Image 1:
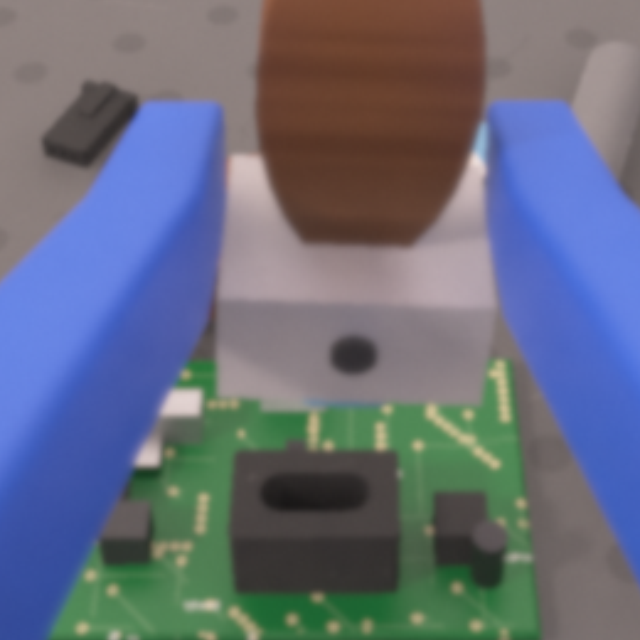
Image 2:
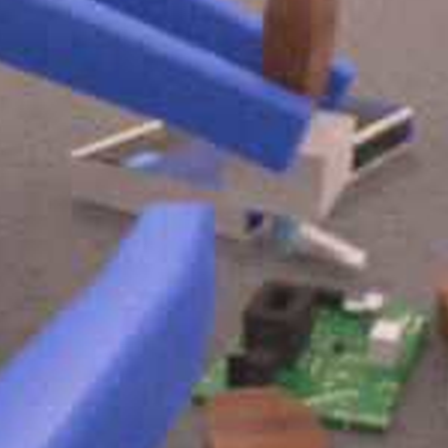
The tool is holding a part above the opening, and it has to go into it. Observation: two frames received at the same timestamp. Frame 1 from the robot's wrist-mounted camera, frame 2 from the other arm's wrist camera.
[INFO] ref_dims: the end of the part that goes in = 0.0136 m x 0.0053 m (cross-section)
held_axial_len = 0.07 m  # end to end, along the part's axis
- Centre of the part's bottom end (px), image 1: [344, 392]
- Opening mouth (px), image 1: [315, 491]
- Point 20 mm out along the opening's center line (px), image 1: [311, 390]
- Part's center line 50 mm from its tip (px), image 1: [370, 53]
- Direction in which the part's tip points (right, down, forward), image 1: [-0.06, 0.80, 0.60]
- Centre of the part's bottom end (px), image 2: [285, 236]
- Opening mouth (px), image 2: [280, 299]
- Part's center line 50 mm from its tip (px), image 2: [300, 27]
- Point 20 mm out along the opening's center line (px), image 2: [284, 221]
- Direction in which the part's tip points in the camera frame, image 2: [-0.09, 0.92, 0.37]
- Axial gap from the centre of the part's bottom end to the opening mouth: 17.7 mm
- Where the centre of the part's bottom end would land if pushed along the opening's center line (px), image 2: [281, 306]
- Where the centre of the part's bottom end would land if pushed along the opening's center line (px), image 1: [345, 481]
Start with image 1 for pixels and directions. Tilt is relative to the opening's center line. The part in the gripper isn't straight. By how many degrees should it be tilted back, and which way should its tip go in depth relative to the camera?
2°, tip away from the camera
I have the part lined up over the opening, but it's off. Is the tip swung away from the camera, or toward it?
Toward the camera.
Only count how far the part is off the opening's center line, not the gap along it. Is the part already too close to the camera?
No
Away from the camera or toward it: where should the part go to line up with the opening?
Toward it
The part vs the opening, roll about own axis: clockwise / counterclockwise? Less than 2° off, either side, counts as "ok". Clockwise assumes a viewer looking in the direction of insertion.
ok
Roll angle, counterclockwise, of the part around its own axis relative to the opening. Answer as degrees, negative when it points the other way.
0
